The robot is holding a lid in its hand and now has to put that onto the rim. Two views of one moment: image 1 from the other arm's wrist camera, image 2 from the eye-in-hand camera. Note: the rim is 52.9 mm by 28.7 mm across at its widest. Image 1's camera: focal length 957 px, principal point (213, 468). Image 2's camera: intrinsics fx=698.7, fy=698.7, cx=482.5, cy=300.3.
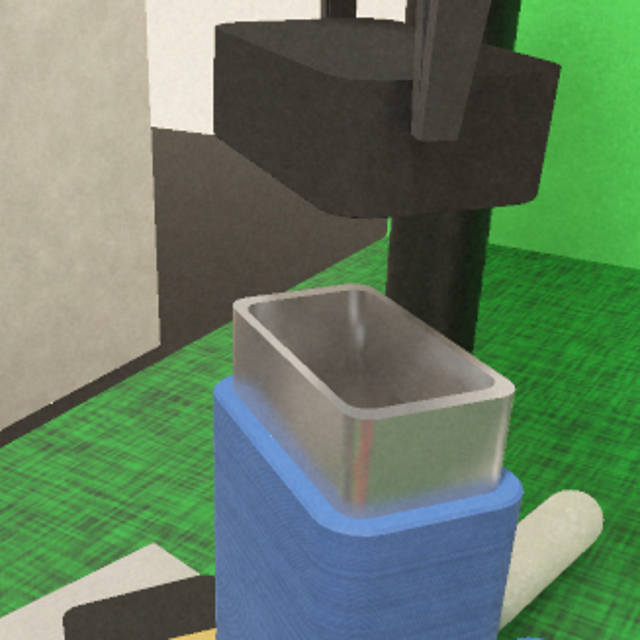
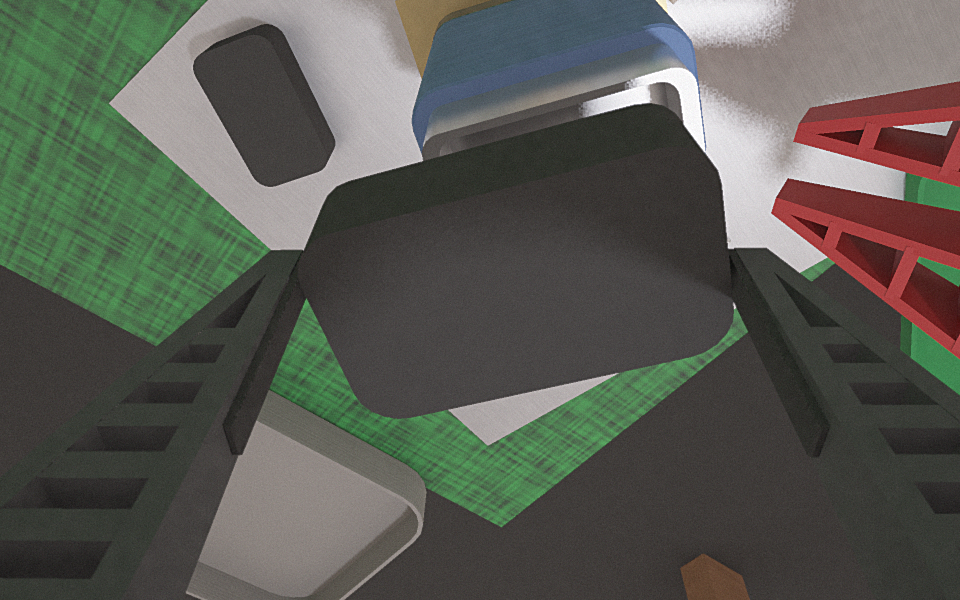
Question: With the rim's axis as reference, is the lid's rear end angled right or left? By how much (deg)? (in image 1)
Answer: right, 1 degree
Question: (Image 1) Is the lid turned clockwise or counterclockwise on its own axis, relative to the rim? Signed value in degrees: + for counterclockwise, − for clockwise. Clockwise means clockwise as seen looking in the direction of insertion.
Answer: -1
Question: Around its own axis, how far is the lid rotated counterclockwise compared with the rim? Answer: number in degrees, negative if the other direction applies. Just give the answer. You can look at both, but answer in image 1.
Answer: -1
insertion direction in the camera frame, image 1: [0.01, 0.86, 0.51]
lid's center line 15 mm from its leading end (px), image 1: (367, 62)
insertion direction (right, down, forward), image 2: [0.02, -0.56, 0.83]
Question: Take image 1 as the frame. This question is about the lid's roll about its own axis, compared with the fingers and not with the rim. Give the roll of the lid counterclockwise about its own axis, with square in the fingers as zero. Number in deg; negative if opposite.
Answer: 14
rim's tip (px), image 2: (566, 171)
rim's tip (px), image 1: (360, 341)
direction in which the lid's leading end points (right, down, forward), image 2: [-0.01, -0.55, 0.84]
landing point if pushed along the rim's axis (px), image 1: (348, 317)
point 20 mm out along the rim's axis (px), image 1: (368, 223)
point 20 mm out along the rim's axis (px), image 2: (576, 219)
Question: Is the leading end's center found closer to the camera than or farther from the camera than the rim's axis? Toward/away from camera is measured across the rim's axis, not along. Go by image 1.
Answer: farther
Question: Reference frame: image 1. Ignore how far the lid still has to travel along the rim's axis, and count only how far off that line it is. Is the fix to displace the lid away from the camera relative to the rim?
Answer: No
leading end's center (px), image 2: (514, 240)
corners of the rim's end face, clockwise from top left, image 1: (226, 300), (364, 281), (527, 392), (353, 423)
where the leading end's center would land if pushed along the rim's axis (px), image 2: (511, 171)
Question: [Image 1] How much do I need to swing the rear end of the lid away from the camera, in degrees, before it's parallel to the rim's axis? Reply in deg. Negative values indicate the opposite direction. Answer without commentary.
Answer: 1
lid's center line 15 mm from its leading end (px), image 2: (519, 289)
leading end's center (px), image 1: (358, 161)
